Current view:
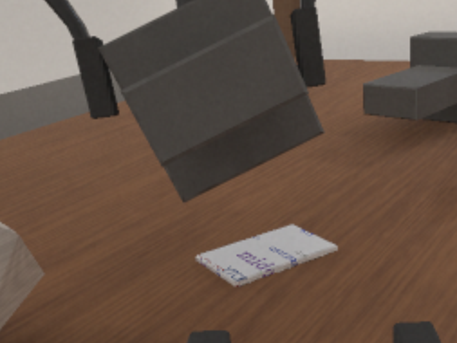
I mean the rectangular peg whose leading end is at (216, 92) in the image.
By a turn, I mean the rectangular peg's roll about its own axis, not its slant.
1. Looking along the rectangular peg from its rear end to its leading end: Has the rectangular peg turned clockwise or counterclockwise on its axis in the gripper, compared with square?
Clockwise
